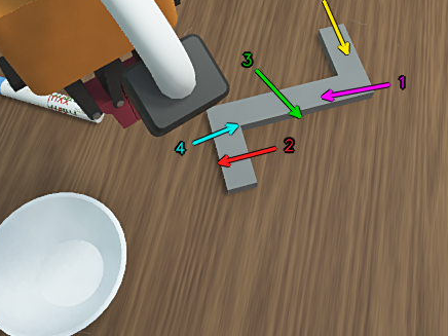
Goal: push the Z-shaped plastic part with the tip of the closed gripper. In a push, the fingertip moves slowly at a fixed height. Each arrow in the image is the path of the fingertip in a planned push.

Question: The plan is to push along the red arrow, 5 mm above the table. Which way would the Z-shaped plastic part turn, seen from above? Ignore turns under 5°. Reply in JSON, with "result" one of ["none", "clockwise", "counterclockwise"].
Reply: {"result": "clockwise"}
